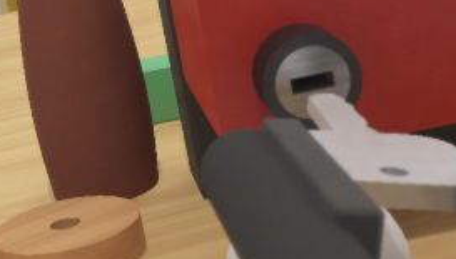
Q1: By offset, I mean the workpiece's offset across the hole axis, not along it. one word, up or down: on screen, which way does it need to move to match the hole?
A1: up
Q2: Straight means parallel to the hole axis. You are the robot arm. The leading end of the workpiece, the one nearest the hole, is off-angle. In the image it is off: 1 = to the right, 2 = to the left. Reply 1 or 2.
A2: 1
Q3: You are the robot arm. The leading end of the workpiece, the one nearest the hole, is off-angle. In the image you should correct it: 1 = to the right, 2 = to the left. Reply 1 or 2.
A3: 2
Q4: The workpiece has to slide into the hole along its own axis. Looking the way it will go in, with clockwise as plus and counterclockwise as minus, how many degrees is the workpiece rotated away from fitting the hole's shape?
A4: +14°
